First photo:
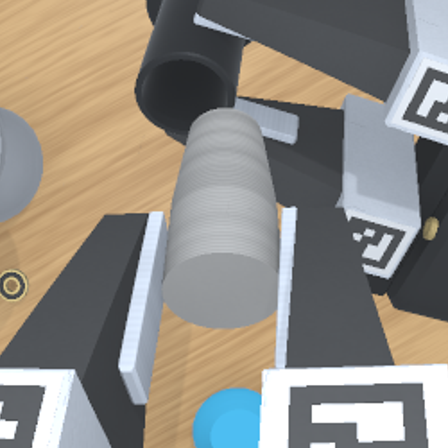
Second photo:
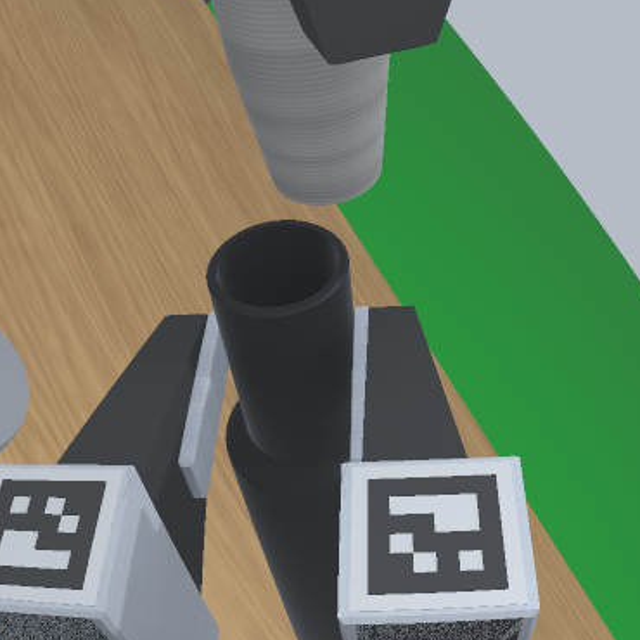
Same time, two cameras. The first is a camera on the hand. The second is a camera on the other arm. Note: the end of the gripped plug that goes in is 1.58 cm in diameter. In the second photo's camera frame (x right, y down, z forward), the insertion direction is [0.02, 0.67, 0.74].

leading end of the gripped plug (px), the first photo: x=225, y=136
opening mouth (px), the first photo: x=184, y=96
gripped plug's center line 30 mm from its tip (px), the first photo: x=223, y=278
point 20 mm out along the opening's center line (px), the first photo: x=169, y=163
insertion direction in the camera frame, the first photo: [-0.01, -0.70, 0.72]
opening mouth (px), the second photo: x=276, y=263
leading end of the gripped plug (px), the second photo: x=326, y=168
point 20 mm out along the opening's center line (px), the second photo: x=255, y=137
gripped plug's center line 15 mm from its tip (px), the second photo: x=309, y=50
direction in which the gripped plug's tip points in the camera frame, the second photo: [0.05, 0.61, 0.79]
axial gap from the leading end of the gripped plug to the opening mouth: 20.3 mm
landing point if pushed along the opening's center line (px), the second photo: x=340, y=301
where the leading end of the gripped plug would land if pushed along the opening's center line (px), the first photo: x=235, y=69
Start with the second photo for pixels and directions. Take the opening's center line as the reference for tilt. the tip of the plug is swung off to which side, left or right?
right
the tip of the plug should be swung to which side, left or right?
left
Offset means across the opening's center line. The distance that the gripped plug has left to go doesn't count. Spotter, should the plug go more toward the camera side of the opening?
No
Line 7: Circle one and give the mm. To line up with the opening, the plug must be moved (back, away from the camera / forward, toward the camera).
Back, away from the camera, 9.0 mm
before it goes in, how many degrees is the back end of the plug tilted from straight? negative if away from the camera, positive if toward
+5°
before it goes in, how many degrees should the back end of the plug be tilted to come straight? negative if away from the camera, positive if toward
-5°
